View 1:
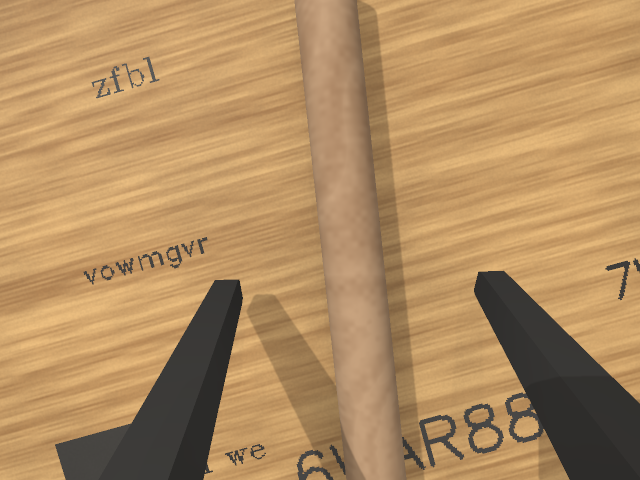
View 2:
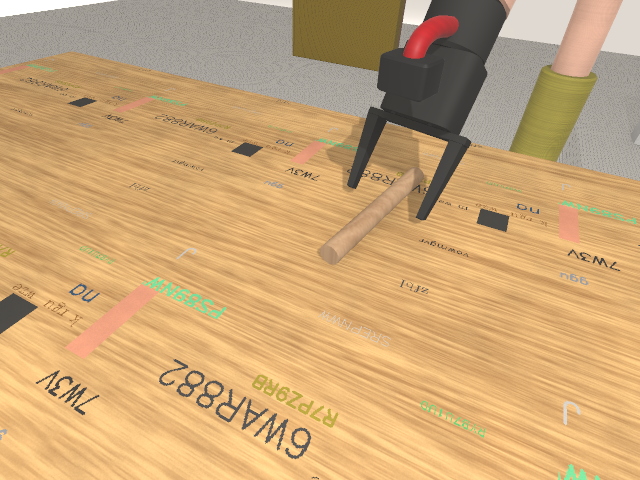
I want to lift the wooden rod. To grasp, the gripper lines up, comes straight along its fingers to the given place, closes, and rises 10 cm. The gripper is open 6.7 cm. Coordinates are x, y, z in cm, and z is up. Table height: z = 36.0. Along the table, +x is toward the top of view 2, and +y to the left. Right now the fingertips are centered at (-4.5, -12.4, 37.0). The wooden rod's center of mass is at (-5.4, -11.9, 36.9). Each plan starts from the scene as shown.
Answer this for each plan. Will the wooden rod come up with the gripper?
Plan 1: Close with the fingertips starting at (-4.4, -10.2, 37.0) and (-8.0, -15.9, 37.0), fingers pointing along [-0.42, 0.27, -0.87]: Yes
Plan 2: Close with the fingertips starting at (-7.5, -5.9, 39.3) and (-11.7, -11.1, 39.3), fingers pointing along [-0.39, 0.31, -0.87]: No
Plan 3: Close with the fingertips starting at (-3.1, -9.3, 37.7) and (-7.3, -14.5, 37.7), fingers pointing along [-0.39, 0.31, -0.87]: No
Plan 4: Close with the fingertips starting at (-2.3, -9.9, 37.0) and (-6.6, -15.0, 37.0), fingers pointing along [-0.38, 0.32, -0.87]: Yes
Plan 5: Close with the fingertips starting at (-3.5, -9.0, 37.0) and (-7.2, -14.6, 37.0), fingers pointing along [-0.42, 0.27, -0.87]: Yes
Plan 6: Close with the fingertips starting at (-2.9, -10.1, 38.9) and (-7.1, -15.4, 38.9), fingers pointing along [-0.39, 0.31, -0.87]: No
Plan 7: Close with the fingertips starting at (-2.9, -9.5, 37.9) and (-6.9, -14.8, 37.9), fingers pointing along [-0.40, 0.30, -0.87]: No
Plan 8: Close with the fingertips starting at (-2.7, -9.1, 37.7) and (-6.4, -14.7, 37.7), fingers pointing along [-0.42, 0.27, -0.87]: No
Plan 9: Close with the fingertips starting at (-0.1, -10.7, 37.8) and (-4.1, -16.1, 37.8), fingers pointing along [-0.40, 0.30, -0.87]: No
